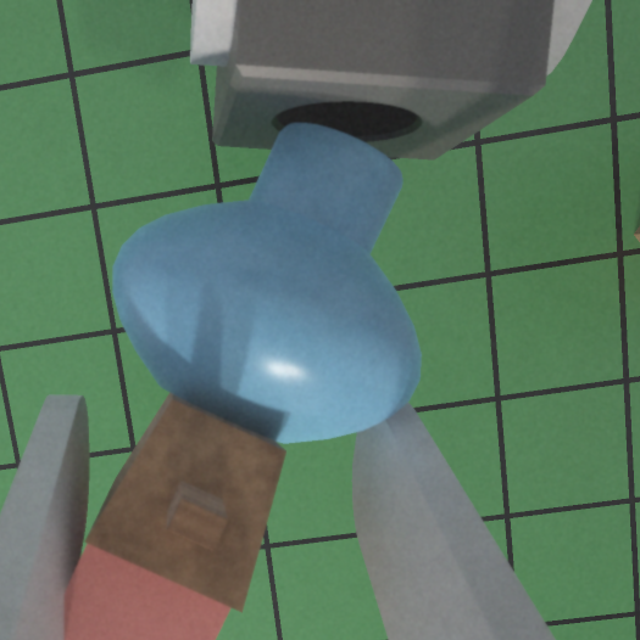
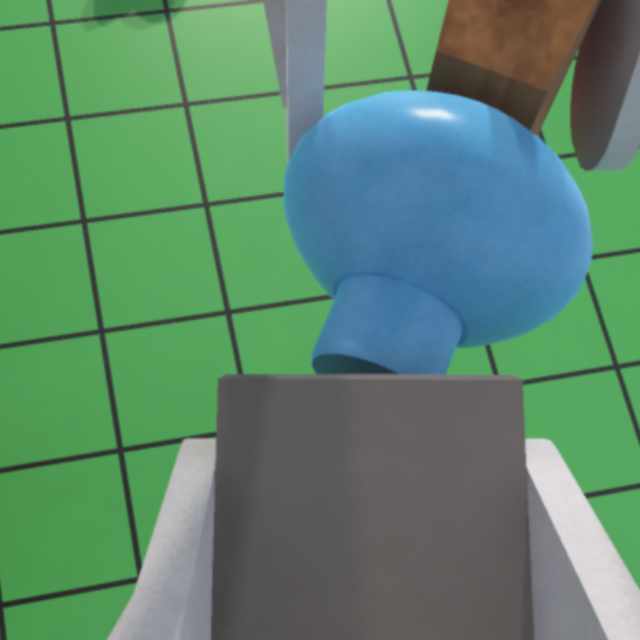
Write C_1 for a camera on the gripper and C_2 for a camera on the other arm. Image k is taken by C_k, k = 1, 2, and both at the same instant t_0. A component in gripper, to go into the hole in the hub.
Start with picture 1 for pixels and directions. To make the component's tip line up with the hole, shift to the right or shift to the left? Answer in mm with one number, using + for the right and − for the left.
0
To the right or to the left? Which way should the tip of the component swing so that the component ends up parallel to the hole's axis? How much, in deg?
21° left
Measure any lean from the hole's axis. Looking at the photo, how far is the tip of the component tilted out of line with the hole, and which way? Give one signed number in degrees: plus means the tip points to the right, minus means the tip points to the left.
21°
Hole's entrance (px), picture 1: (345, 123)
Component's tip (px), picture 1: (342, 154)
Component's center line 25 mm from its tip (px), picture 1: (248, 357)
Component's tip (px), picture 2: (370, 385)
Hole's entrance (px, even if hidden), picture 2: (370, 414)
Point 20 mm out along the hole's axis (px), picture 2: (368, 250)
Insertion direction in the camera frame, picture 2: [-0.01, 0.98, -0.21]
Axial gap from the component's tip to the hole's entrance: 3 mm
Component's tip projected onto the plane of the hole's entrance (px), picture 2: (370, 414)
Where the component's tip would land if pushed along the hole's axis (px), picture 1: (345, 123)
